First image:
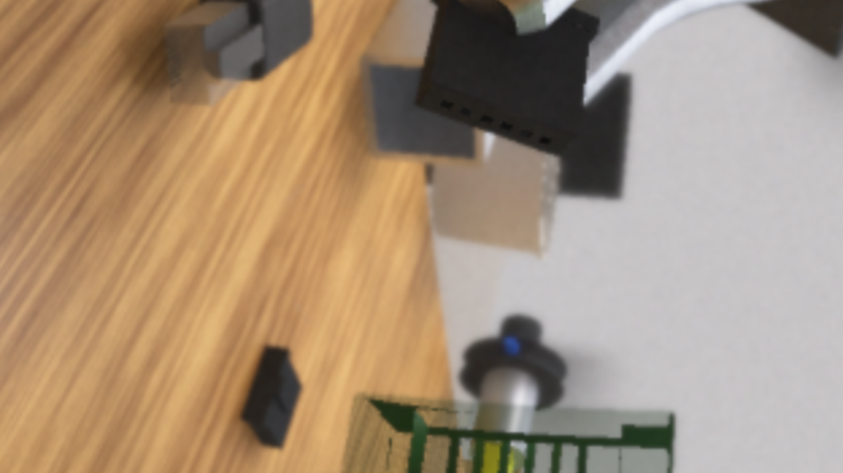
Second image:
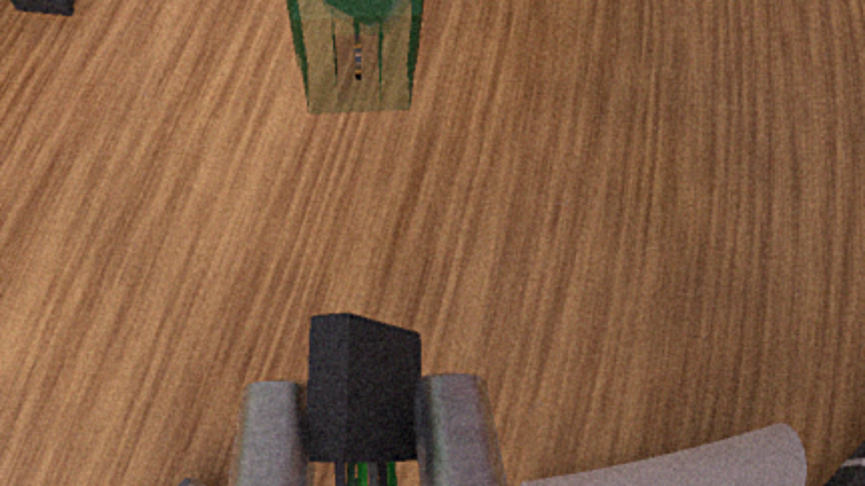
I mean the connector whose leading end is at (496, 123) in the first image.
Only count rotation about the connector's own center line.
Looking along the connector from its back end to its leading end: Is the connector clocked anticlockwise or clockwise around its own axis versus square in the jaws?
anticlockwise
